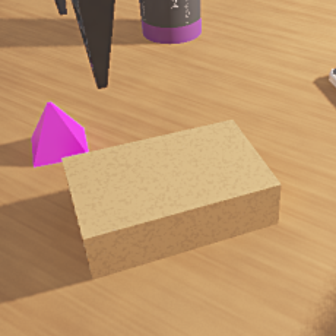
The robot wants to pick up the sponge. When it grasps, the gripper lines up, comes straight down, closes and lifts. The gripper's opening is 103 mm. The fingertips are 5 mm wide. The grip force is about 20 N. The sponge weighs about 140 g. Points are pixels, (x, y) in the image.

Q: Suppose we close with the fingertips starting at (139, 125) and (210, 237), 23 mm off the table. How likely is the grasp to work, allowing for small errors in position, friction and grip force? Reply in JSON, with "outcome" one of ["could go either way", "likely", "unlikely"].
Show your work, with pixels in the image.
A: Way in: clear.
The fingers overlap it by 4 mm from their tips.
Width at the pads: 64 mm
Once gripped, the pads press on it head-on.
Weight: about 140 g
Center of mass: (170, 191), 2 mm horizontally from the middle of where it's gripped
The pads can hold that.
Answer: {"outcome": "likely"}
